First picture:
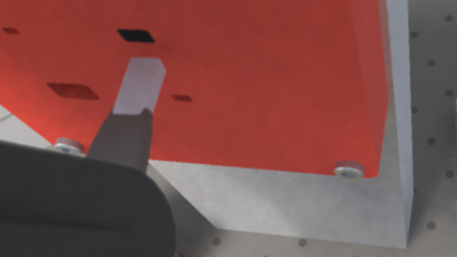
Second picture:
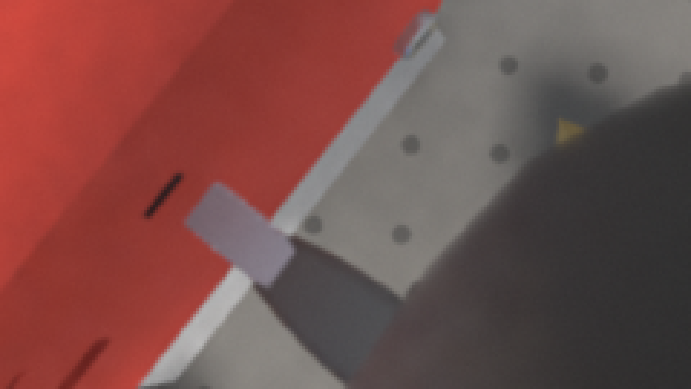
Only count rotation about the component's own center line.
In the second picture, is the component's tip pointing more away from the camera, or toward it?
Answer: away
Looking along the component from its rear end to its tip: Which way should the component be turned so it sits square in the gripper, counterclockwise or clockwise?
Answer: counterclockwise
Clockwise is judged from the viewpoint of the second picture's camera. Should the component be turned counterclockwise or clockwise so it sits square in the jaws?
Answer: counterclockwise
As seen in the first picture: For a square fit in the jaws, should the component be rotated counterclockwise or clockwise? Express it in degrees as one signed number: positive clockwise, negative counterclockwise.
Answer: -14
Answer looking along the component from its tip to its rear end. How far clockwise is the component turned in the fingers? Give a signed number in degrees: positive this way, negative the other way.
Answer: -14
